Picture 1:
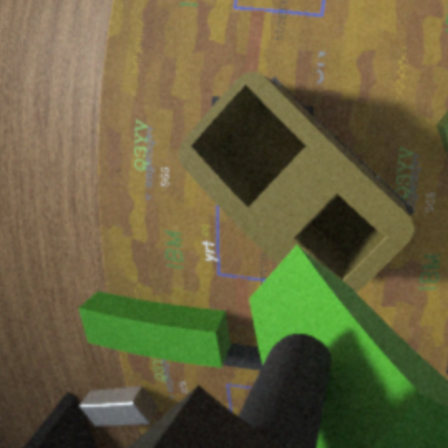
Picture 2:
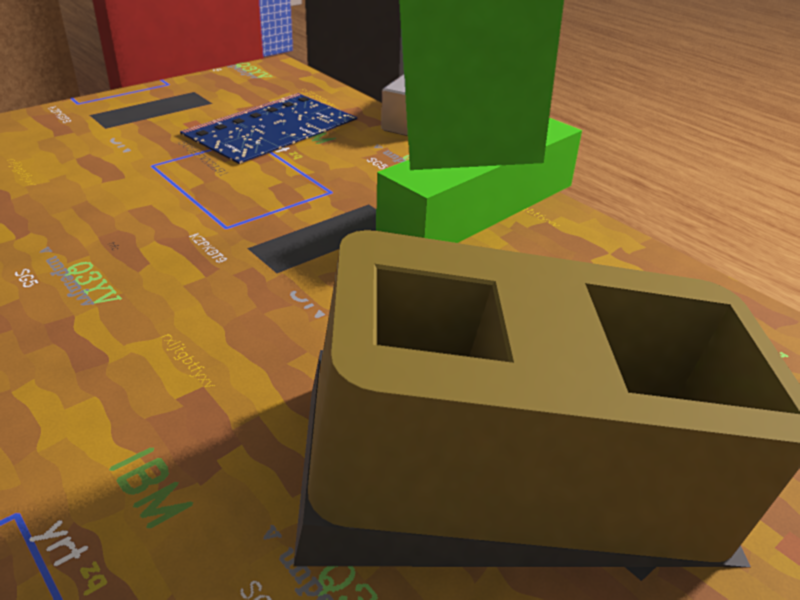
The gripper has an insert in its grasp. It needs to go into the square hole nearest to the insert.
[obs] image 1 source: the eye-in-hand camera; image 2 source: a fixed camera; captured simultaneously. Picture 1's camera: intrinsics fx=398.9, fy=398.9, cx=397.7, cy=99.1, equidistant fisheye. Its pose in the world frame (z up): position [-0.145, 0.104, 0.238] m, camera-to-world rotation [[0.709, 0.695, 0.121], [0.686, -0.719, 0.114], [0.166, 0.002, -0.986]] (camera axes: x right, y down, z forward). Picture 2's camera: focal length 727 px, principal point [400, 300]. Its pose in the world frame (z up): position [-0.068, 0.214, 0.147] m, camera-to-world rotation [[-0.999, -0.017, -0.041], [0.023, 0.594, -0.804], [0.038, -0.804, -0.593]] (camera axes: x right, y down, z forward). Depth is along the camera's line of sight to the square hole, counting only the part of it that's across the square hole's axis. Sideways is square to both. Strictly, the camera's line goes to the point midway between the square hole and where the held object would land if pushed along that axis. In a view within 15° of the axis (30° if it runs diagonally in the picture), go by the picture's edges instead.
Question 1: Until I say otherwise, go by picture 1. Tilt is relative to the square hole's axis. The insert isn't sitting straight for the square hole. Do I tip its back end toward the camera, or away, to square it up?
Away
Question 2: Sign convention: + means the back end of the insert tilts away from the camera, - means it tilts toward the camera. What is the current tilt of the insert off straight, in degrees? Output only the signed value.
-9
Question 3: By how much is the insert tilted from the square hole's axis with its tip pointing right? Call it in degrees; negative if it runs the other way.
-18
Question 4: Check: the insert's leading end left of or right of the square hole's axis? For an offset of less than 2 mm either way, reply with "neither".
Left
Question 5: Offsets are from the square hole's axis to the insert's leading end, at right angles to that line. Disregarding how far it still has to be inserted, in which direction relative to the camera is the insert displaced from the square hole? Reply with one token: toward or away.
away
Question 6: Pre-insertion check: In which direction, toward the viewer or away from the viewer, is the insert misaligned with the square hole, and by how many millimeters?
Away from the viewer, 19.9 mm
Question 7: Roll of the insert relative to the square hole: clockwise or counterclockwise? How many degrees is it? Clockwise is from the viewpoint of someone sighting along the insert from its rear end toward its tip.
Counterclockwise, 1°
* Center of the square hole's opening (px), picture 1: [339, 238]
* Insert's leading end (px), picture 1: [301, 293]
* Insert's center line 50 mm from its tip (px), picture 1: [328, 341]
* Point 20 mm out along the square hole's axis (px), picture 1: [336, 247]
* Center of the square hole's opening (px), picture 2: [439, 310]
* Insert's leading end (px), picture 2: [471, 124]
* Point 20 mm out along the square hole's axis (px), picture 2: [455, 251]
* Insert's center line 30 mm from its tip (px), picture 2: [473, 22]
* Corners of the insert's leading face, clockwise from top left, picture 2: [406, 90], [526, 83], [543, 163], [409, 170]
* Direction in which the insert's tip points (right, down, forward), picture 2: [0.06, 0.62, 0.78]
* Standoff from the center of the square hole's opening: 0.0473 m
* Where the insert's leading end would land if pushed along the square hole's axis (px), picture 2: [434, 268]
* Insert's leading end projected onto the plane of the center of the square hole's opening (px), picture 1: [315, 263]
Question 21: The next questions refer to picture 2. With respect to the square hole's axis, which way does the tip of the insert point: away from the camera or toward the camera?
Away
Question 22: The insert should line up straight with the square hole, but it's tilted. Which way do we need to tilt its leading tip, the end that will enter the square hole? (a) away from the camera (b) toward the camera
b
